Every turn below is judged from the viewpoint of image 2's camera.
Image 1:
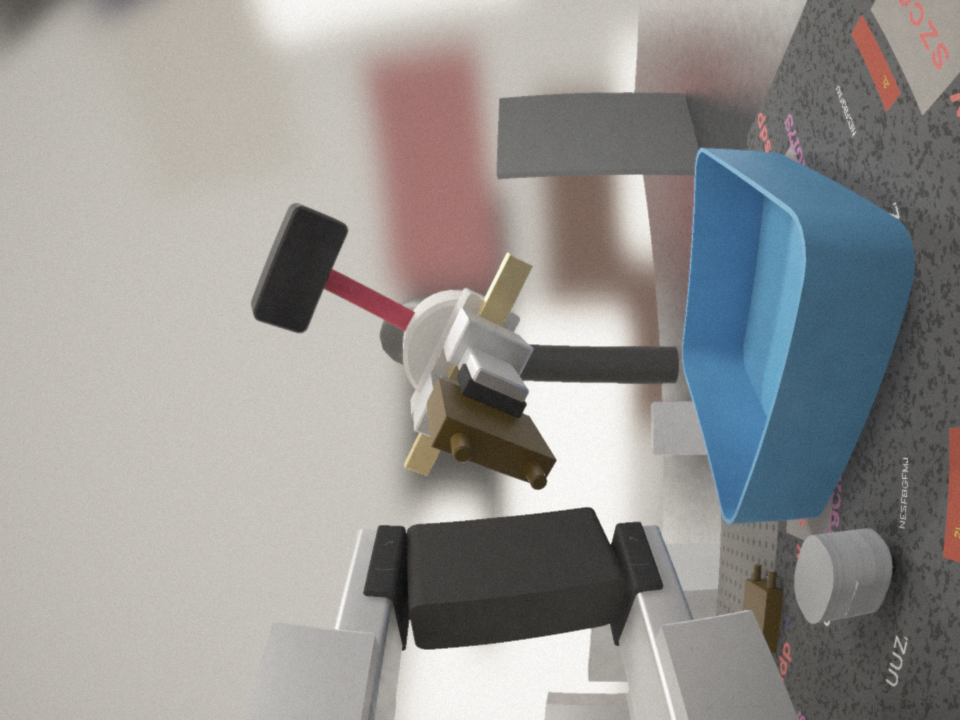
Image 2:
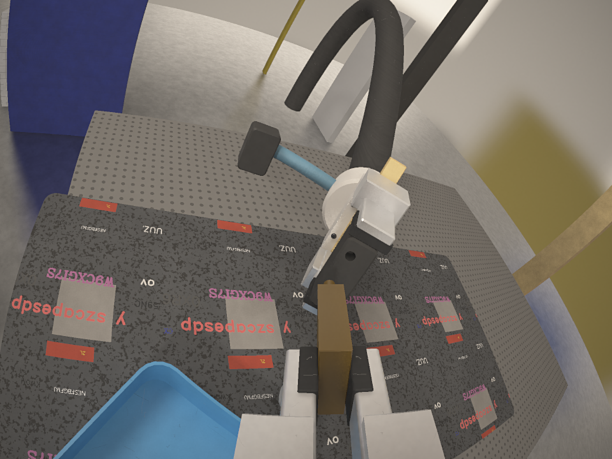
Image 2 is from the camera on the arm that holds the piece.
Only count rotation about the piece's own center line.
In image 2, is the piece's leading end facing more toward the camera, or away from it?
Away
